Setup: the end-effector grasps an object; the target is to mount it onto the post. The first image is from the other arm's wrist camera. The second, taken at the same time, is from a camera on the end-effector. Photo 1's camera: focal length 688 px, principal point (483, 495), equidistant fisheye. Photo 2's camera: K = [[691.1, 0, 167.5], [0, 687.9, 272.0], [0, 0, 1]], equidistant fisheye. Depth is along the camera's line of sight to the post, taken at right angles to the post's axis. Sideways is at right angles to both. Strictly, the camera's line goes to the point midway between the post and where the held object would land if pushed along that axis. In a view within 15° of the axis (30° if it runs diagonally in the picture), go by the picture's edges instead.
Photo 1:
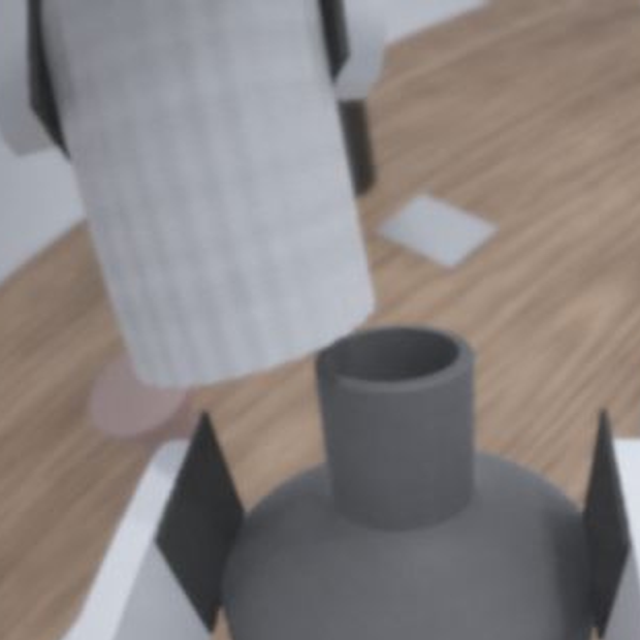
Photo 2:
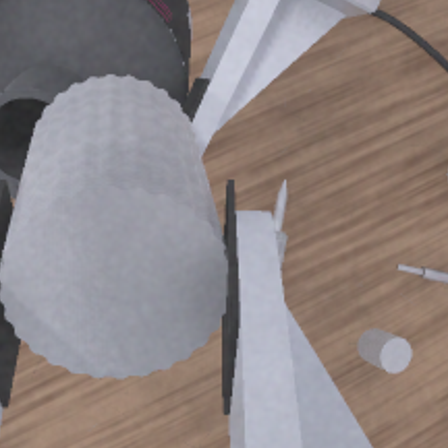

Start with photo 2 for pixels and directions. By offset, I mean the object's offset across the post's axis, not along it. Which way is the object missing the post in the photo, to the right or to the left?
It's missing it to the right.
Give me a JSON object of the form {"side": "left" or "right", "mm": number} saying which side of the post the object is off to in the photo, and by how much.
{"side": "right", "mm": 10.7}
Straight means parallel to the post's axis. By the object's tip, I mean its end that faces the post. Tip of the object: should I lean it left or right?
Right.
